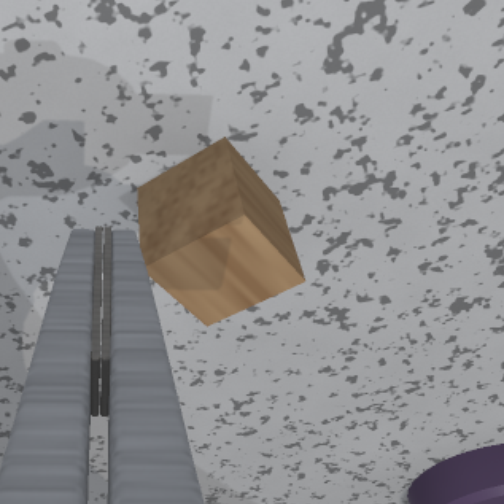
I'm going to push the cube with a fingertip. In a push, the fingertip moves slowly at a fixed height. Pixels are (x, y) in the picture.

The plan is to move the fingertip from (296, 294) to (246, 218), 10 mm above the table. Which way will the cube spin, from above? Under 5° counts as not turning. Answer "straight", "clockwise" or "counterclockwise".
counterclockwise
